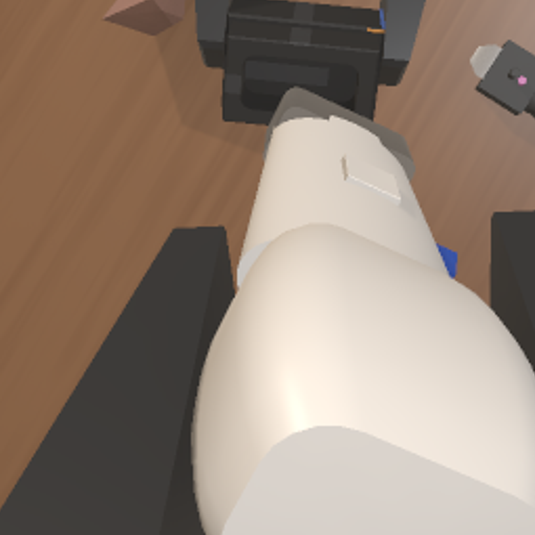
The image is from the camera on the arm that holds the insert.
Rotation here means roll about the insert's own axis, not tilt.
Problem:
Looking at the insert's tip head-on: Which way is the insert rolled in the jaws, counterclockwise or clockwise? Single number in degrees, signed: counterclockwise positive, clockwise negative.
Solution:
30
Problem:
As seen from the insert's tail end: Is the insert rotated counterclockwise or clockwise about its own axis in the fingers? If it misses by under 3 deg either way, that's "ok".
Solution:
clockwise
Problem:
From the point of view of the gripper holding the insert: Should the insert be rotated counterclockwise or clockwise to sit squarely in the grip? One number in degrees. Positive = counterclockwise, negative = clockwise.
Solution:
30
